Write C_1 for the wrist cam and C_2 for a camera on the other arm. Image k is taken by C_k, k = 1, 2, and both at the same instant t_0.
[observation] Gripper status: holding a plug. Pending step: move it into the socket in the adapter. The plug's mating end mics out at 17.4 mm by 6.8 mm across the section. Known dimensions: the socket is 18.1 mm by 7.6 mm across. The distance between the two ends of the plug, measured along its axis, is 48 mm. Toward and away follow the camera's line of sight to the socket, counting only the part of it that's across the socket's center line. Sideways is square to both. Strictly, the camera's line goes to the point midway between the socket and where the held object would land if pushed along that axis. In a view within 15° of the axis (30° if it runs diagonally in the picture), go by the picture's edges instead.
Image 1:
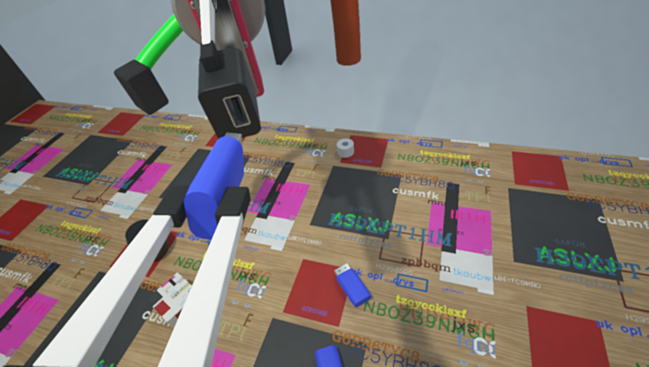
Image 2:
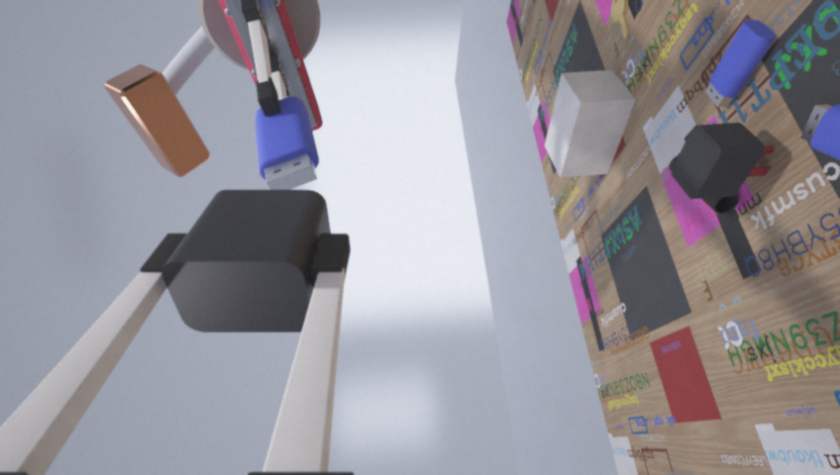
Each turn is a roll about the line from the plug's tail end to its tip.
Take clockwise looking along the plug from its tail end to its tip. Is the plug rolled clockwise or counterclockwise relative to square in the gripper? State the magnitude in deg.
5.4° clockwise

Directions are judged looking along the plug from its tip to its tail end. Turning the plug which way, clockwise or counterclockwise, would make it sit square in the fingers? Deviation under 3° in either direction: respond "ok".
Clockwise

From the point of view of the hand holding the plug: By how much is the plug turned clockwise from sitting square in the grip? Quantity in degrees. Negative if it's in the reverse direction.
5.4
